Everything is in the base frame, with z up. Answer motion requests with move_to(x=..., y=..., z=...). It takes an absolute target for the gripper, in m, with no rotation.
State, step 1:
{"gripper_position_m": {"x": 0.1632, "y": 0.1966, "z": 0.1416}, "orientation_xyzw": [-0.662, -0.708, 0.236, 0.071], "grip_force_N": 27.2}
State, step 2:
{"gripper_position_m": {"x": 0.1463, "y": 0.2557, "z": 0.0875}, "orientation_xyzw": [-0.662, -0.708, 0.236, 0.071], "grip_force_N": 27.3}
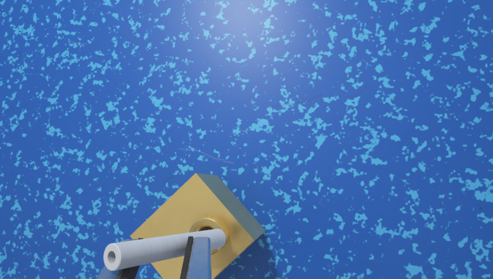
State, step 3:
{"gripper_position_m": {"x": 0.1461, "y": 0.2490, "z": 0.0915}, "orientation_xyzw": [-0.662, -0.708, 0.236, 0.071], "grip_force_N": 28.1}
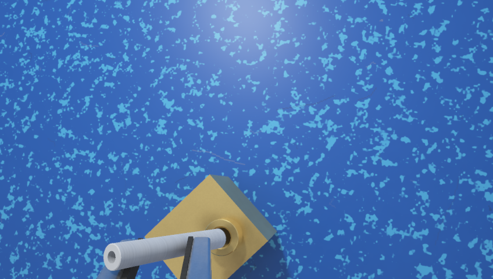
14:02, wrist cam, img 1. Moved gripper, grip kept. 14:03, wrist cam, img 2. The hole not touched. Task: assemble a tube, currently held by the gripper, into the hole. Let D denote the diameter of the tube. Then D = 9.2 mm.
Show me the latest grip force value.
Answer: 28.1 N

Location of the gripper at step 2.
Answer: {"x": 0.1463, "y": 0.2557, "z": 0.0875}

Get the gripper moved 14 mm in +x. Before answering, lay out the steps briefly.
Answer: Now at {"x": 0.1461, "y": 0.2490, "z": 0.0915}
Move by {"x": 0.0140, "y": 0.0000, "z": 0.0000}
x: 0.1461 + 0.0140 = 0.1601
y: 0.2490 + 0.0000 = 0.2490
z: 0.0915 + 0.0000 = 0.0915
Answer: move_to(x=0.1601, y=0.2490, z=0.0915)
